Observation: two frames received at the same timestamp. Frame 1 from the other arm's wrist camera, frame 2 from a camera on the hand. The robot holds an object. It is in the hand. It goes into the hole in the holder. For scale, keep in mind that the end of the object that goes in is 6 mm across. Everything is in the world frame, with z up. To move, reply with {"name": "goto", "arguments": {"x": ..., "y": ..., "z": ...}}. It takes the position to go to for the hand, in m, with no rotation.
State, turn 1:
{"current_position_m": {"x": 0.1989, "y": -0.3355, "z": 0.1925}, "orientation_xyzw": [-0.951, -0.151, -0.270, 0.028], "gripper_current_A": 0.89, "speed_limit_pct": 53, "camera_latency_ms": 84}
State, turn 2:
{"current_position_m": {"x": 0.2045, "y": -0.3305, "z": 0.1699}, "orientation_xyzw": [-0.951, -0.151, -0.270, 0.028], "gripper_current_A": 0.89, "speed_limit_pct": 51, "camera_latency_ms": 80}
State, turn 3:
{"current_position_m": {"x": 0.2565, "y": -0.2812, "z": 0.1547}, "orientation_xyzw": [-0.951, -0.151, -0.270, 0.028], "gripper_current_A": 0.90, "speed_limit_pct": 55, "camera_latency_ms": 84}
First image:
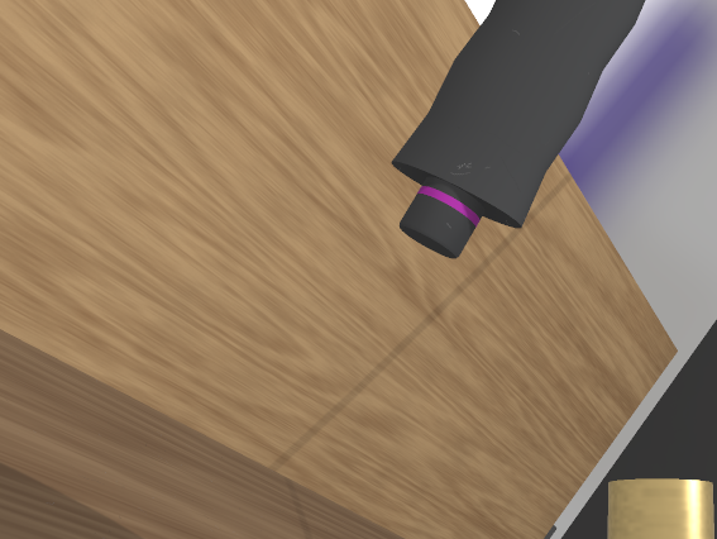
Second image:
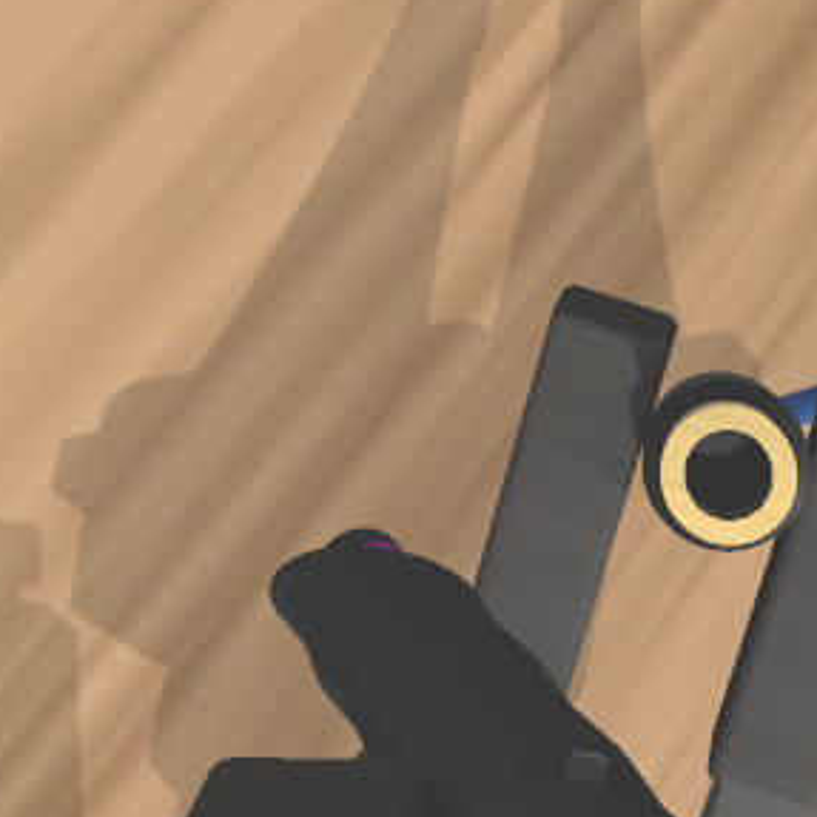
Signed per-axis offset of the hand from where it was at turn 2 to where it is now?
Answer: {"x": 0.0520, "y": 0.0493, "z": -0.0152}
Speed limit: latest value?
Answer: 55%
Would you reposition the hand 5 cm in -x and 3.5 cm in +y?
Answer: {"name": "goto", "arguments": {"x": 0.2065, "y": -0.2462, "z": 0.1547}}
